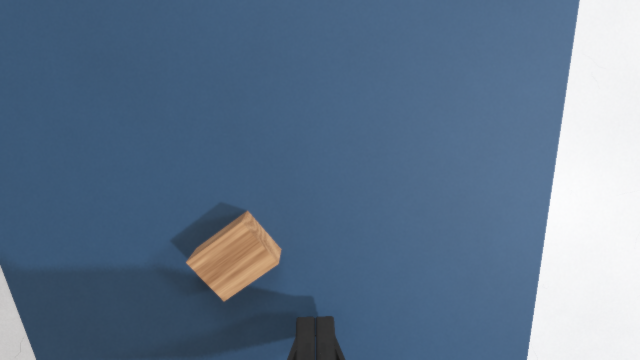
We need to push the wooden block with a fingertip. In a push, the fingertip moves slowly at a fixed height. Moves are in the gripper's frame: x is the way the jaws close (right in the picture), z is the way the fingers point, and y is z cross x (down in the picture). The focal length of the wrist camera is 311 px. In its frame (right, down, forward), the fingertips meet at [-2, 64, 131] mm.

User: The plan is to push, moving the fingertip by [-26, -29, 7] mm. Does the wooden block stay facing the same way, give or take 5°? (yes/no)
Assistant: yes
